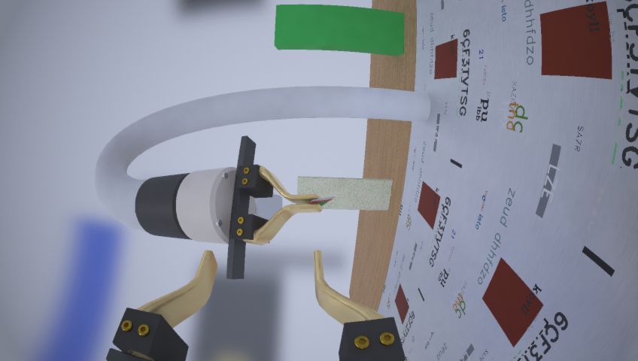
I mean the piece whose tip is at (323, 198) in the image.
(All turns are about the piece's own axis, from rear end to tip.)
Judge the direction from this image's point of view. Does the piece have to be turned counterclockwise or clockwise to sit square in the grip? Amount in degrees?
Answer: 14° clockwise
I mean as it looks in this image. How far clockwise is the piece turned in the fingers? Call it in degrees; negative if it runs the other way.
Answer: -14
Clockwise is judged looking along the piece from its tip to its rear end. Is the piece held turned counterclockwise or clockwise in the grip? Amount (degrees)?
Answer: 14° counterclockwise
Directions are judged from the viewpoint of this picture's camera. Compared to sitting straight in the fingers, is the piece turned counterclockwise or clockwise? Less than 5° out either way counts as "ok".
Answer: counterclockwise
